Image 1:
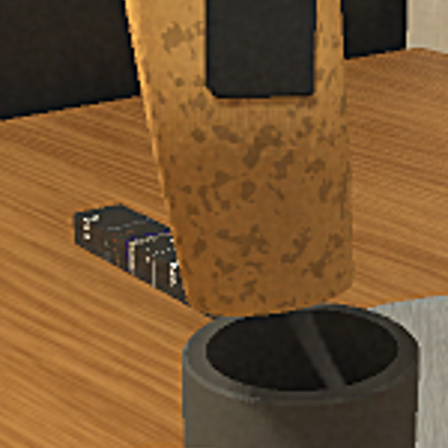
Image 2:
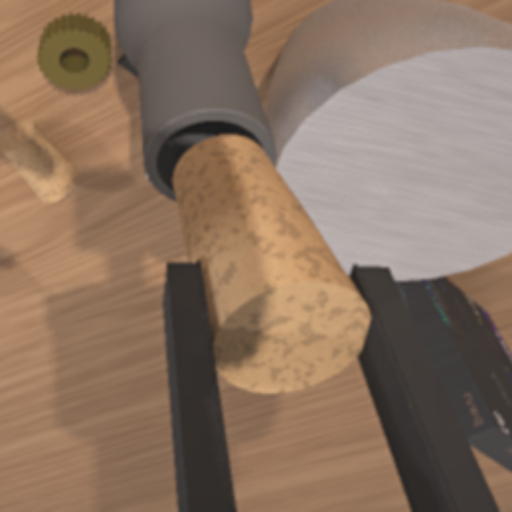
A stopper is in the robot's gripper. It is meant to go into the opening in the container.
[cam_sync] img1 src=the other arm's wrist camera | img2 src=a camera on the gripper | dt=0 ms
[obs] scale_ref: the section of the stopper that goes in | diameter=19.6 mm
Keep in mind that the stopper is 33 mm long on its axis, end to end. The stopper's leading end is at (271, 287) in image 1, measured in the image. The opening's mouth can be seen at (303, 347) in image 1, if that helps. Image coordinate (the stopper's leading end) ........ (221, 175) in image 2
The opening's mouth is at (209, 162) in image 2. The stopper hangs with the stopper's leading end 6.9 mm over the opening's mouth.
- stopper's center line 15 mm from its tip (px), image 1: (254, 149)
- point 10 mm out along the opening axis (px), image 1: (304, 261)
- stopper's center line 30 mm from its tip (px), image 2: (283, 320)
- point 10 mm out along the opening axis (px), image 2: (217, 201)
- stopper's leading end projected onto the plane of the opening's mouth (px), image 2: (215, 149)
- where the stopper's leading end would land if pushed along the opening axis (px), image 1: (271, 347)

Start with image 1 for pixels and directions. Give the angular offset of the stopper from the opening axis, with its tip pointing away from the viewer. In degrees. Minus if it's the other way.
-6

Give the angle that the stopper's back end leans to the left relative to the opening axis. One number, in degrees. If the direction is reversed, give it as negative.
7

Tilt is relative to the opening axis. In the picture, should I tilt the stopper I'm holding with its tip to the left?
Yes

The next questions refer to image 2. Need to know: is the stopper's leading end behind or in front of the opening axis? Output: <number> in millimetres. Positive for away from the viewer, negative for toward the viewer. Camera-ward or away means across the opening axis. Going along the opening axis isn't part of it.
-3.0

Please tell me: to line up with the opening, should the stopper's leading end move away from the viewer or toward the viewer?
away
